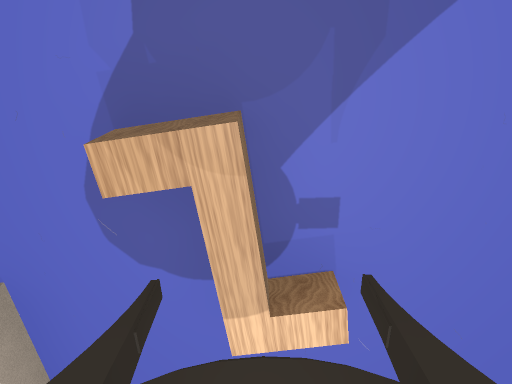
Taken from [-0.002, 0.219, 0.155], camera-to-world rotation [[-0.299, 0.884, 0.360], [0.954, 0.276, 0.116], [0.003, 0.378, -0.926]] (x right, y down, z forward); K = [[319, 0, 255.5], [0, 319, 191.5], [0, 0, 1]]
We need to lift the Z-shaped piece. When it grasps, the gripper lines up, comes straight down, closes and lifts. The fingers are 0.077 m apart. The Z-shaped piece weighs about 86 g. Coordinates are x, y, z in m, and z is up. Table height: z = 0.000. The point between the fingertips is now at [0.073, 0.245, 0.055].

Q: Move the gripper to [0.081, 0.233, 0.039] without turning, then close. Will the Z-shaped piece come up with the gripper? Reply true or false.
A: false
